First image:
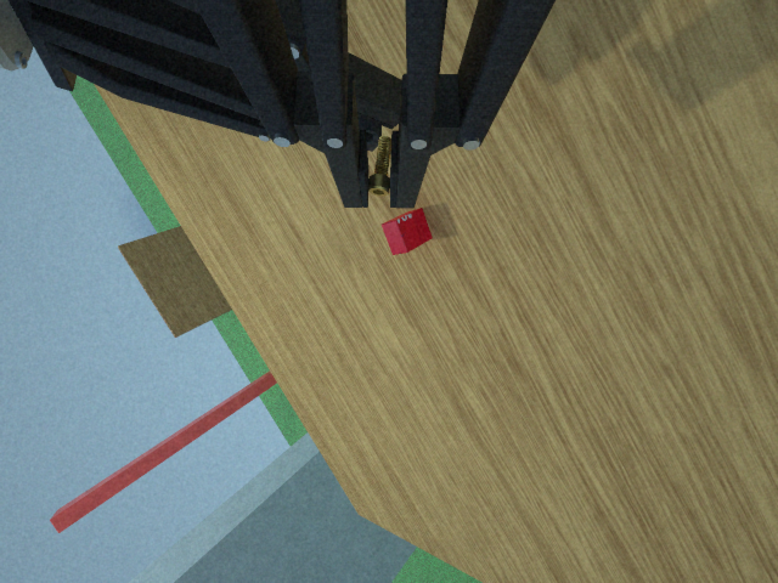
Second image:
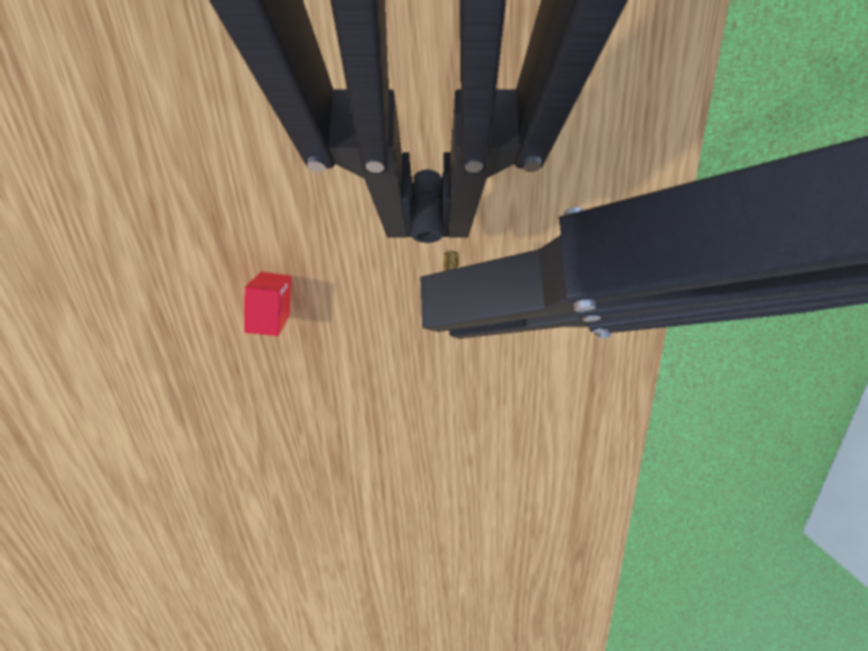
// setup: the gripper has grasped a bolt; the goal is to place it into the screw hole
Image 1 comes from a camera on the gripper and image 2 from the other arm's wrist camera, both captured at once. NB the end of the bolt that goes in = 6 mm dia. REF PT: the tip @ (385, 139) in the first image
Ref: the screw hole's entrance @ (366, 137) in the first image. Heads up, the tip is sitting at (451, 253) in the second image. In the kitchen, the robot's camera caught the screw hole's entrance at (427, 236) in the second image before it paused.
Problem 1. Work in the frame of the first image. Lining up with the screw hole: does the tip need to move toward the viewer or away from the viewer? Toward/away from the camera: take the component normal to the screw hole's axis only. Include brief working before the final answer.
The first image: tip at (385, 139), screw hole at (366, 137)
The second image: tip at (451, 253), screw hole at (427, 236)
Let g be the gap along the axis, d the offset away from the first image's camera, and s the offset to the right in the first image
s ≈ 8.5 mm
In the first image it looks 0.0 mm out along the axis: 0.83 g + 0.55 d - 0.02 s = 0.0
In the second image it looks 9.0 mm across the axis (right is positive): -0.91 d + 0.42 s = 9.0
Solving: g = 4.2 mm, d = -6.0 mm
Answer: Away
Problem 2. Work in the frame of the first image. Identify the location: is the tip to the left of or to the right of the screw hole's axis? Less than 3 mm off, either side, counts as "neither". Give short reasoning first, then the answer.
Tip at (385, 139), screw hole at (366, 137)
Gap along the axis ≈ 4.1 mm
Pushed straight in, it lands at (386, 131)
Its miss has a component of 19.2 px to the right
Scale that way ≈ 2.26 px/mm
Offset = 19.2 / 2.26 = 8.5 mm
Answer: Right
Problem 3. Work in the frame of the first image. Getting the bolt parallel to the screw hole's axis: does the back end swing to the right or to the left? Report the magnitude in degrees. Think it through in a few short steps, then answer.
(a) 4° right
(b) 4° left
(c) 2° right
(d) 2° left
Tip at (385, 139)
20 mm back along its center line: (379, 182)
If it were straight, that would be at (382, 182)
The difference has a component of 3.2 px to the left
At about 2.36 px/mm, that's 3.2 / 2.36 = 1.4 mm
Its back end leans asin(1.4 / 20) = 4° that way, so its tip points to the right
Answer: a
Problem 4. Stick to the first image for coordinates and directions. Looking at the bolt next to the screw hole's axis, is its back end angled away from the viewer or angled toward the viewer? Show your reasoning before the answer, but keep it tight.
If it were straight, the bolt would be seen about 57° from end-on
It's seen about 59° from end-on
Its back end leans 59 - 57 = 2° away from the viewer, so its tip points toward the viewer
Answer: Away
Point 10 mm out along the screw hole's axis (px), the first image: (365, 157)
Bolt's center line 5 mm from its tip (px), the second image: (450, 265)
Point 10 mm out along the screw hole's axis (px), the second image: (427, 263)
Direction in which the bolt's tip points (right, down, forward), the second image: [0.06, -0.96, 0.27]
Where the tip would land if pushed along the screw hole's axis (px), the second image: (451, 243)
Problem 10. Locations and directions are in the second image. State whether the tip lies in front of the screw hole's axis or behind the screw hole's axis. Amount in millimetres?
Behind, 5.4 mm
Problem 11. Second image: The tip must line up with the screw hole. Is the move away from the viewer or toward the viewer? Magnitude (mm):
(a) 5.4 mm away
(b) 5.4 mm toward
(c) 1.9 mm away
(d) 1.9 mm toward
b
